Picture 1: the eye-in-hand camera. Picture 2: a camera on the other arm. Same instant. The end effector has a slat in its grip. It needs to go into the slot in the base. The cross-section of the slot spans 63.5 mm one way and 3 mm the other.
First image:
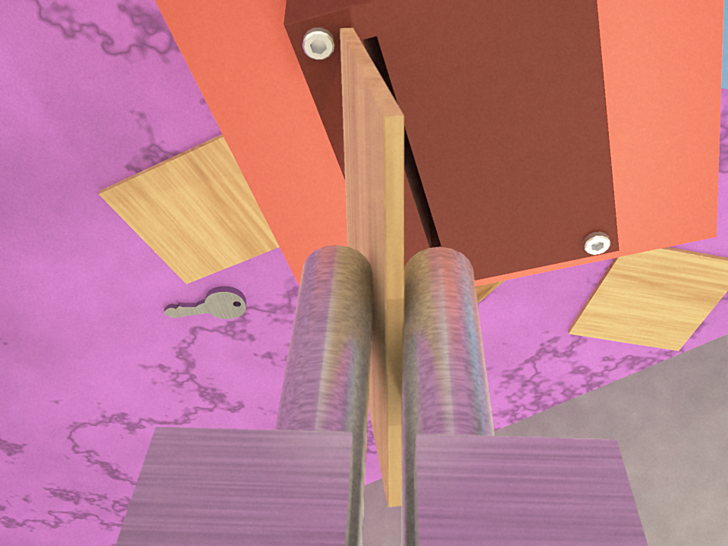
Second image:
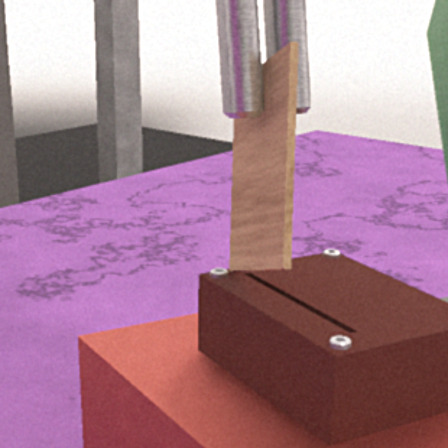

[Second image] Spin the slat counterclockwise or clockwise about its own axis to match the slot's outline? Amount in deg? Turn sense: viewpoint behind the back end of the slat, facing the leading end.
Counterclockwise, 16°

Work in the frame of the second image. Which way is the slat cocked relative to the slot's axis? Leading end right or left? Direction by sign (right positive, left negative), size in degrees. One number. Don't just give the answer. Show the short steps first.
Leading end at [257, 270]
50 mm back along its center line: [262, 116]
If it were straight, that would be at [261, 116]
The difference has a component of 0.8 px left
At about 3.16 px/mm, that's 0.8 / 3.16 = 0.3 mm
Its back end leans asin(0.3 / 50) = 0° that way
Answer: 0

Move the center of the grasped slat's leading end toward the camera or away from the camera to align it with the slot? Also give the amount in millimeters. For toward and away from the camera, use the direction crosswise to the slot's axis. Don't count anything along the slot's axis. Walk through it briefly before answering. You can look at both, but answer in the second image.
The second image: leading end at [257, 270], slot at [296, 300]
The first image: leading end at [350, 178], slot at [408, 159]
Let g be the gap along the axis, d the offset away from the second image's camera, and s the offset to the right in the second image
s ≈ -13.3 mm
In the second image it looks 9.3 mm out along the axis: 0.94 g + 0.35 d + 0.01 s = 9.3
In the first image it looks 2.9 mm out along the axis: 0.61 g - 0.73 d + 0.32 s = 2.9
Solving: g = 10.4 mm, d = -1.1 mm
Answer: Away, 1.1 mm

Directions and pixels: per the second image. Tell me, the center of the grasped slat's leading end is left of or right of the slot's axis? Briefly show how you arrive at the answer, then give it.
Leading end at [257, 270], slot at [296, 300]
Gap along the axis ≈ 10.4 mm
Pushed straight in, it lands at [256, 300]
Its miss has a component of 39.9 px left
Scale that way ≈ 3.0 px/mm
Offset = 39.9 / 3.0 = 13.3 mm
Answer: Left

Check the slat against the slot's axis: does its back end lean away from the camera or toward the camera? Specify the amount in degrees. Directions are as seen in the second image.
Away, 20°

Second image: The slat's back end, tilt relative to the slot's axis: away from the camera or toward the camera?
Away
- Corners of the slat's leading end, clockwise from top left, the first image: [339, 29], [352, 28], [360, 306], [349, 306]
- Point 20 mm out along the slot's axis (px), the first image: [413, 217]
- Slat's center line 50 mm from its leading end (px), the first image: [380, 283]
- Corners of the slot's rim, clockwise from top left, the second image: [243, 273], [250, 272], [357, 331], [350, 333]
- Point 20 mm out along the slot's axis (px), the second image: [298, 242]
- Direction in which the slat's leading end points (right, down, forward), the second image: [-0.03, 1.00, 0.06]
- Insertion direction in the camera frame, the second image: [-0.02, 0.92, 0.39]
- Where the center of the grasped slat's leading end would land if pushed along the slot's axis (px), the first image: [350, 149]

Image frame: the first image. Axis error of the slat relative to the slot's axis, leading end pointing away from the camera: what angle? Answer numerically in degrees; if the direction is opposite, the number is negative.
19
